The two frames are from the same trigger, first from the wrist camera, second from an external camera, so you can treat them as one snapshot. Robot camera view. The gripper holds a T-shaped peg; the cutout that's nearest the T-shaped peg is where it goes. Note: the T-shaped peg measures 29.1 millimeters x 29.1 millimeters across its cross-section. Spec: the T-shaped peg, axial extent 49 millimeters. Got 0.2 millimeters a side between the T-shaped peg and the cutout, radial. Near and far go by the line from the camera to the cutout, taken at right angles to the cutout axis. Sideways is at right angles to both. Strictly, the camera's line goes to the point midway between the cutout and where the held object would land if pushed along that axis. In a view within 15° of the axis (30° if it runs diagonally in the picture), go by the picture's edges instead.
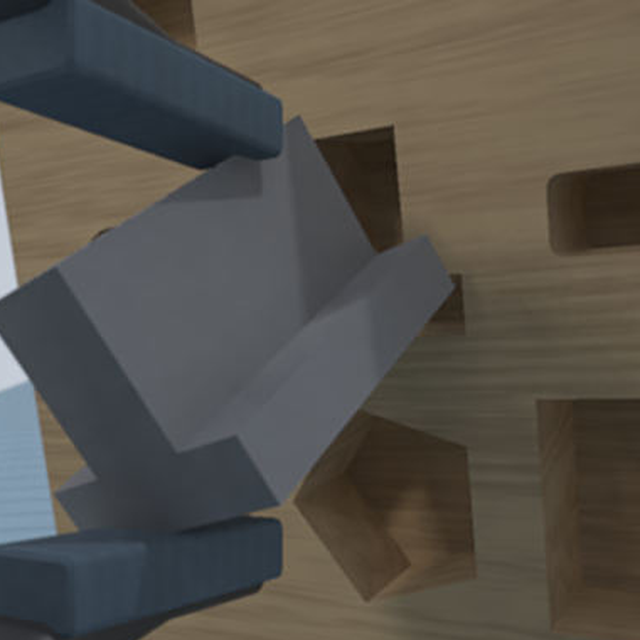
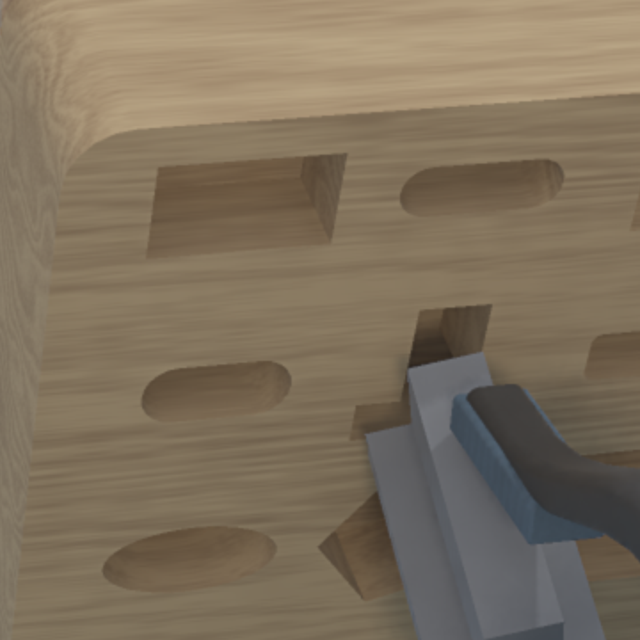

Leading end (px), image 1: (317, 230)
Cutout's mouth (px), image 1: (361, 237)
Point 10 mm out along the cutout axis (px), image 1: (327, 241)
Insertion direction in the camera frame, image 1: [0.53, -0.21, 0.82]
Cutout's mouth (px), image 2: (442, 371)
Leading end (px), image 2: (447, 399)
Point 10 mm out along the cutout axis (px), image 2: (460, 410)
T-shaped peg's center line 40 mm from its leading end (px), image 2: (508, 612)
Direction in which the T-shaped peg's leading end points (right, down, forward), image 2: [-0.17, -0.83, 0.53]
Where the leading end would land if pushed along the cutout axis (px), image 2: (431, 365)
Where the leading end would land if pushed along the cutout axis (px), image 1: (346, 227)
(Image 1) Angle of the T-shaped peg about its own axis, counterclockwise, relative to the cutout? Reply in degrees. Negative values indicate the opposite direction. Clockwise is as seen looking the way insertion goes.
17
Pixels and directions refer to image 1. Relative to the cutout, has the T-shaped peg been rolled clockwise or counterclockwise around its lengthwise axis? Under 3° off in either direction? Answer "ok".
Counterclockwise
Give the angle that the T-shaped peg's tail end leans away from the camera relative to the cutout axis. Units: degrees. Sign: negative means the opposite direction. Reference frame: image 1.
0
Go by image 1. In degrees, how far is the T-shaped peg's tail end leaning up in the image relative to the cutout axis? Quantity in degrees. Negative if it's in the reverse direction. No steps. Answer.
-18
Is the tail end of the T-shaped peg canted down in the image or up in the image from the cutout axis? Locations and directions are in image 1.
Down
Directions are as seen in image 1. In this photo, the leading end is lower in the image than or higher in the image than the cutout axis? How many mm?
Higher, 1.6 mm
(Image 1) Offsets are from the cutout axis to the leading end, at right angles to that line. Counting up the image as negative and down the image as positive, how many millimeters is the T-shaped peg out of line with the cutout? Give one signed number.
-1.6 mm
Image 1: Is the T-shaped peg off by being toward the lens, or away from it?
Away from the lens, 2.2 mm.
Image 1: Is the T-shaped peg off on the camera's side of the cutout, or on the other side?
the other side
